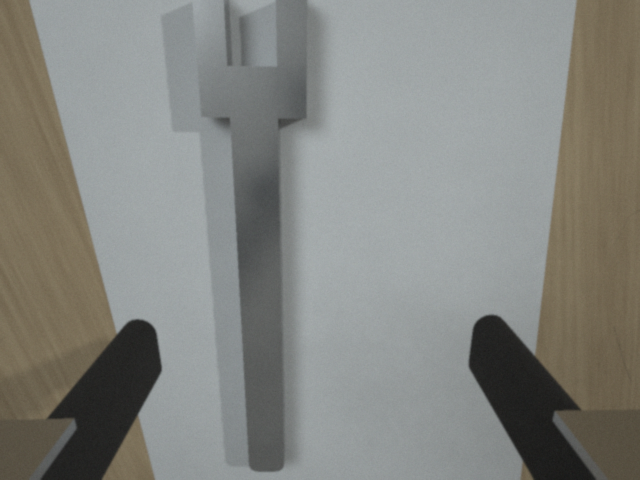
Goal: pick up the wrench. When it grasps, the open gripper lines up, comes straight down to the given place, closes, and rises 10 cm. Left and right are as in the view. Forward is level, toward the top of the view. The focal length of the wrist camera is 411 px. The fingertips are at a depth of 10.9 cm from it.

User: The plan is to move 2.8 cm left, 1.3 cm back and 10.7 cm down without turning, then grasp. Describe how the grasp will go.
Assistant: It's held firmly, and lifts cleanly.

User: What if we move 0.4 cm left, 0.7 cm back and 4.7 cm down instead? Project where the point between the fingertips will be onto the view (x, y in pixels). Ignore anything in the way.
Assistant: (305, 291)

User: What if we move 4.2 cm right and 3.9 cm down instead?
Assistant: (433, 281)

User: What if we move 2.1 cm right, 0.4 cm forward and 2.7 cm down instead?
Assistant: (379, 286)

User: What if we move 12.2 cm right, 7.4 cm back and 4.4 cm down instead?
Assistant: (600, 435)

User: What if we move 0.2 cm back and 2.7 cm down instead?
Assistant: (315, 303)

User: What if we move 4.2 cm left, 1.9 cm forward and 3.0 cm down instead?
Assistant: (181, 242)

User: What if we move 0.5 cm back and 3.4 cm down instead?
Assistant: (315, 300)
